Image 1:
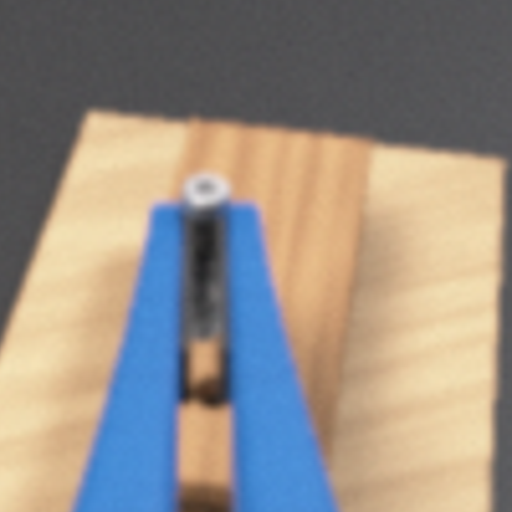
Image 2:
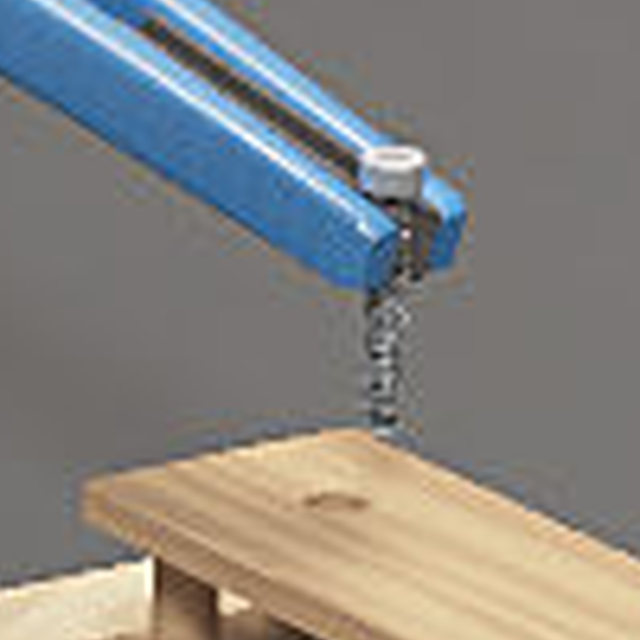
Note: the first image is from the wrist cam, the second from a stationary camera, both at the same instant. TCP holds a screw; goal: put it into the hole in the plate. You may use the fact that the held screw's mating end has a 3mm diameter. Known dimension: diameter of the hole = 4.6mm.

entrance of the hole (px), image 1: [213, 391]
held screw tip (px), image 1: [202, 334]
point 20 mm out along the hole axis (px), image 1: [216, 255]
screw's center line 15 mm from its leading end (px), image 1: [205, 228]
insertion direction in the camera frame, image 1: [-0.01, 0.73, 0.68]
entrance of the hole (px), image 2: [336, 499]
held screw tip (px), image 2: [379, 426]
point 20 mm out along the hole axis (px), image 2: [347, 232]
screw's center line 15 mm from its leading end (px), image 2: [389, 225]
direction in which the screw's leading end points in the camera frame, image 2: [0.00, 0.95, 0.31]
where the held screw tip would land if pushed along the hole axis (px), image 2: [376, 506]
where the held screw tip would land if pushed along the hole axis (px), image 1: [202, 372]
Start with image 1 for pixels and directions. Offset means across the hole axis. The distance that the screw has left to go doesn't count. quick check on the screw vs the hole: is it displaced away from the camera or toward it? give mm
away from the camera, 2.8 mm
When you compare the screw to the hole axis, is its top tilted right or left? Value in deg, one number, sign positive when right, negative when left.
0
